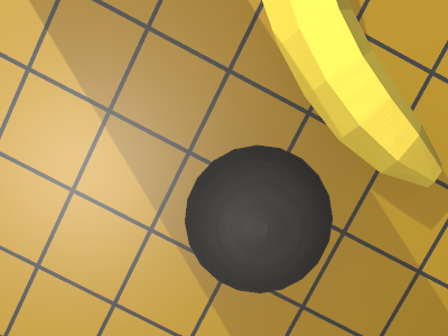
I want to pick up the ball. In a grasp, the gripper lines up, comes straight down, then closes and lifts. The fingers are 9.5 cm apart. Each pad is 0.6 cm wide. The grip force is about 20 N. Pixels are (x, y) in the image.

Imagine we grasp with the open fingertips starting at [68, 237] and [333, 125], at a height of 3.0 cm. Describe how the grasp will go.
A finger catches its edge, and pushes it aside.
